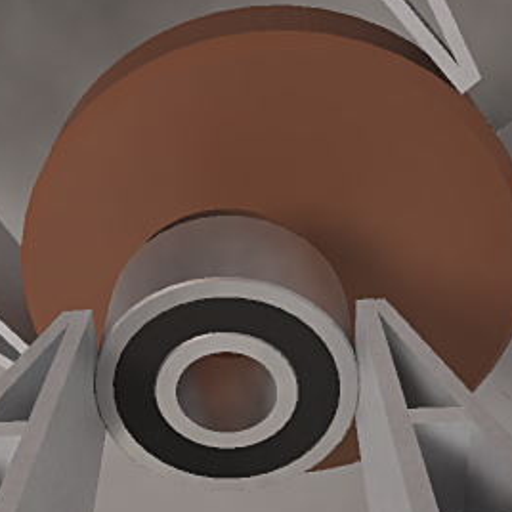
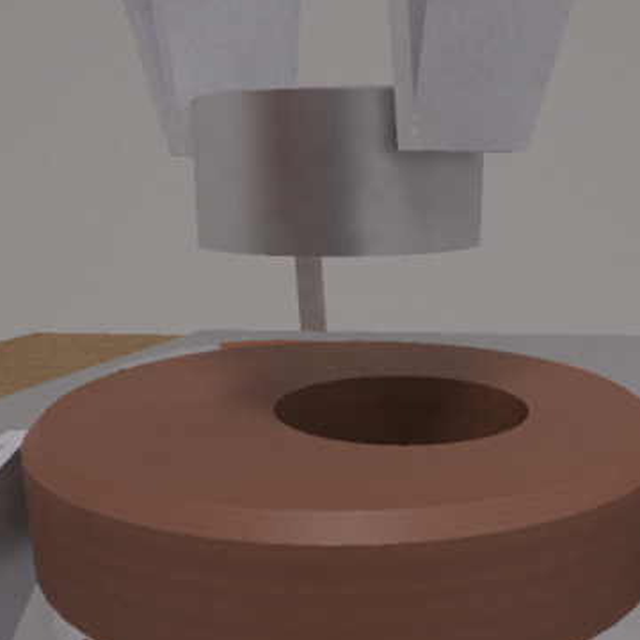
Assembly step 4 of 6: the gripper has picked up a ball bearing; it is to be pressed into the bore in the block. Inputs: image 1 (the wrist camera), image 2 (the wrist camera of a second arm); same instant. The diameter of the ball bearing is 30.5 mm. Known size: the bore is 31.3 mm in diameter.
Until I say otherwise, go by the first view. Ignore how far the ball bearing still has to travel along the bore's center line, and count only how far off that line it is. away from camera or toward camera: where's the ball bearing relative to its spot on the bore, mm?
toward camera, 9 mm

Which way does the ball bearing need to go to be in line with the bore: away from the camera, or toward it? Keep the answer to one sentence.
It needs to go away from the camera.
